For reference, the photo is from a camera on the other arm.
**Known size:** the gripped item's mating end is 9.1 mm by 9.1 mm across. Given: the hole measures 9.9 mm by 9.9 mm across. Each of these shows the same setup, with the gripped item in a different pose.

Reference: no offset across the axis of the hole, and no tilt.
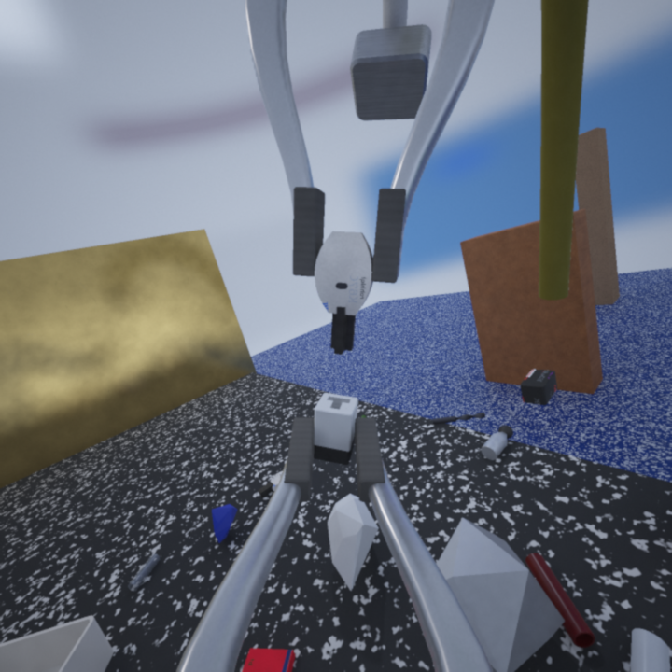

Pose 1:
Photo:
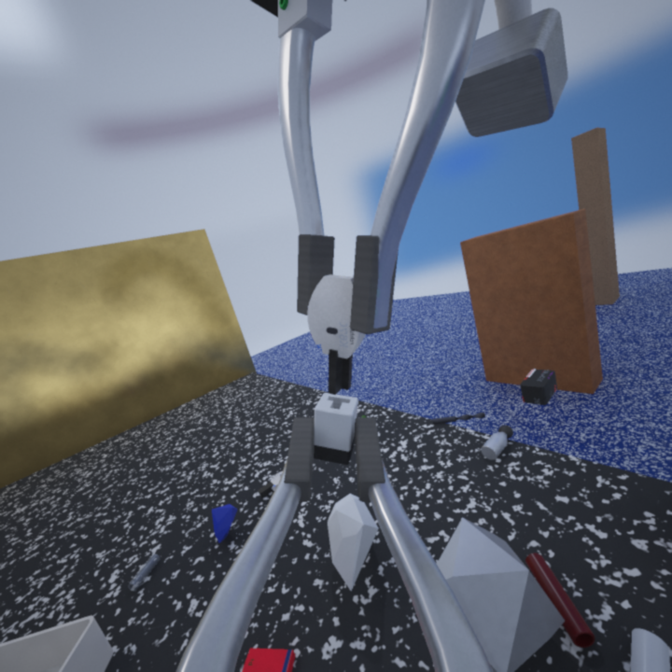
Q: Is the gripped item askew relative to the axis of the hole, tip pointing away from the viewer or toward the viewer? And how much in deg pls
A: away, 3°
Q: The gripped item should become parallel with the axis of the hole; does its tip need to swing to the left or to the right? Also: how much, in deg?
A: left, 2°
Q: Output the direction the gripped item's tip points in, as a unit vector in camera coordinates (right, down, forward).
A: [-0.02, 0.94, 0.33]

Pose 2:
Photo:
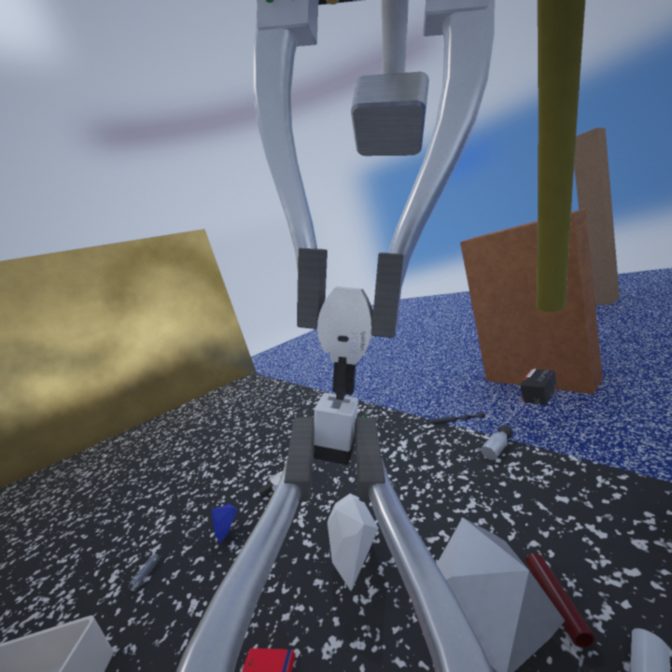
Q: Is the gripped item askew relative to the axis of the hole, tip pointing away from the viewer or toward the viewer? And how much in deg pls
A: 0°
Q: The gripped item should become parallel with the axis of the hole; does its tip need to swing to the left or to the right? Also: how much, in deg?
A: 0°
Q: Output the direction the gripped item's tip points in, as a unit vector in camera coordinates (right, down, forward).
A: [-0.05, 0.96, 0.28]

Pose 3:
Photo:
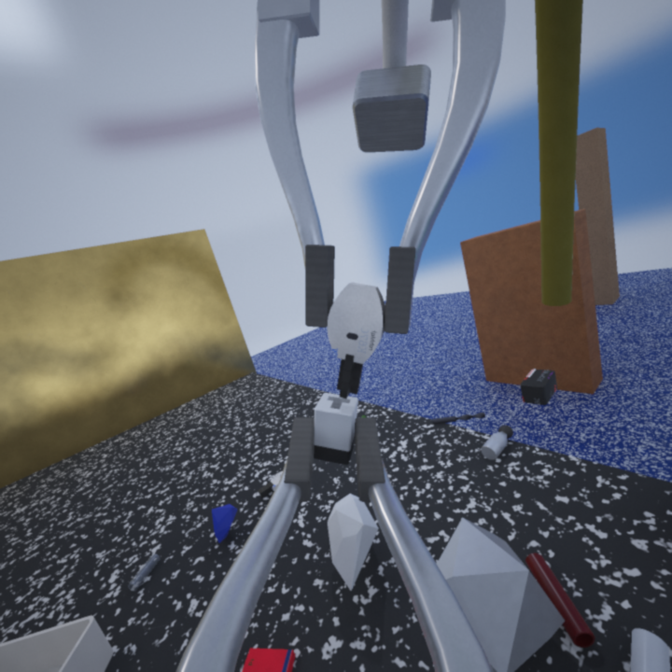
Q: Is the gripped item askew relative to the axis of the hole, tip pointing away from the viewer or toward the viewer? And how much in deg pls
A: away, 1°
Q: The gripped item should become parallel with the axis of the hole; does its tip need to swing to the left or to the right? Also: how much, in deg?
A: right, 5°
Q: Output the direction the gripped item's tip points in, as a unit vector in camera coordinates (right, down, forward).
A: [-0.14, 0.95, 0.29]

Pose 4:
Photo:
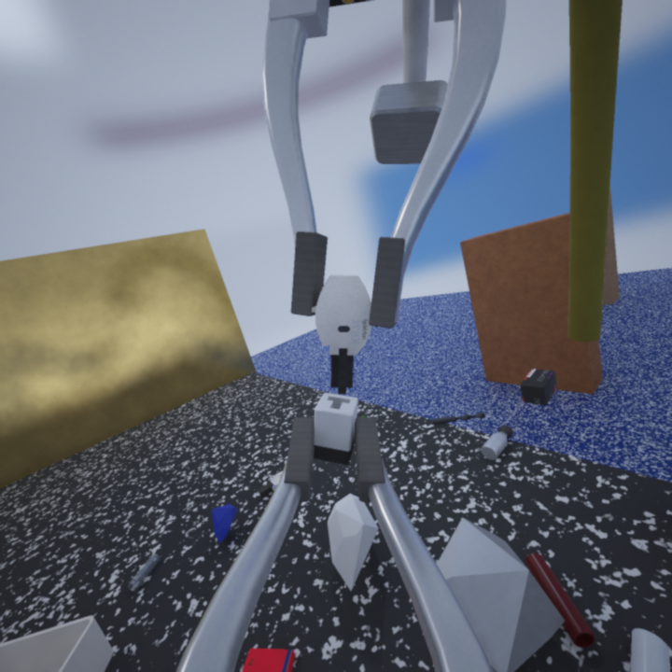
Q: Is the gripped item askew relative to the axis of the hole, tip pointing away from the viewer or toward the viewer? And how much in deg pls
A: toward, 1°
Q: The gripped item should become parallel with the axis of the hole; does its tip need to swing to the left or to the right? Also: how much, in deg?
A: left, 2°
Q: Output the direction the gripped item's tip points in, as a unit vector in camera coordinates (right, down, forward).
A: [-0.02, 0.96, 0.26]

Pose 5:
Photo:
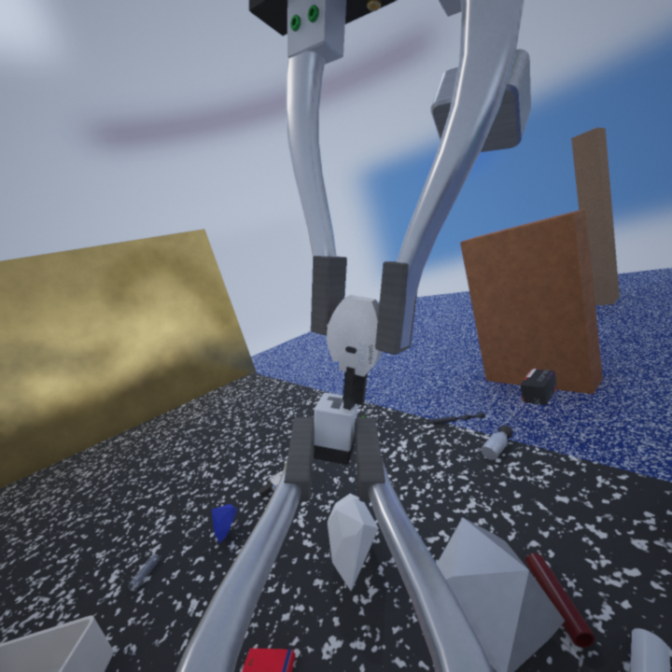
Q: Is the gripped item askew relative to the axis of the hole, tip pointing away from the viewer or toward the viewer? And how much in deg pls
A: away, 4°
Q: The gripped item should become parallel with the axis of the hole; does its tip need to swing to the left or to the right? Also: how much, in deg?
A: right, 1°
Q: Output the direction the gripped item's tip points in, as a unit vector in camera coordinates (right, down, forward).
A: [-0.06, 0.94, 0.34]
